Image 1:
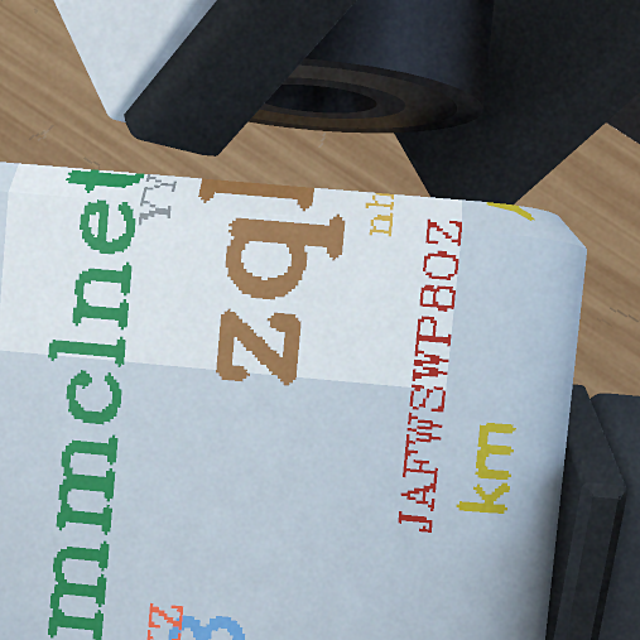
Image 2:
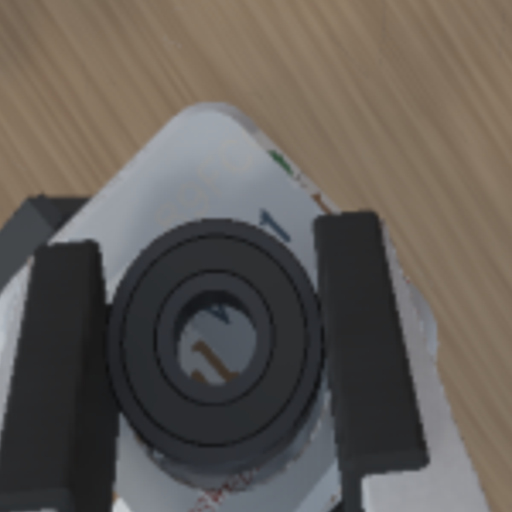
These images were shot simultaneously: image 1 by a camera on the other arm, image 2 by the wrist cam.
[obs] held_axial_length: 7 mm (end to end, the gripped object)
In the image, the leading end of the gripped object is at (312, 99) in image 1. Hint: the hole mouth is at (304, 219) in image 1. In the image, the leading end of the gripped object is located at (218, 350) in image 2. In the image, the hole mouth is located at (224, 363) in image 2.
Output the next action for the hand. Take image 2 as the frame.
It's lined up and straight, so guide it straight in.
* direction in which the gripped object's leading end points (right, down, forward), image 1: [-0.09, 0.99, 0.07]
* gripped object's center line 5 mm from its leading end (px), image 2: (215, 340)
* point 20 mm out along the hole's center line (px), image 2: (210, 325)
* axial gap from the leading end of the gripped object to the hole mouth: 7.2 mm
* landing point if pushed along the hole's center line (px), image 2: (223, 362)
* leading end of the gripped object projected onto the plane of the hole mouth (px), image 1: (301, 219)
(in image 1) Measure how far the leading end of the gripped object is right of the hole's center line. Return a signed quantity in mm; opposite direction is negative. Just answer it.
-0.1
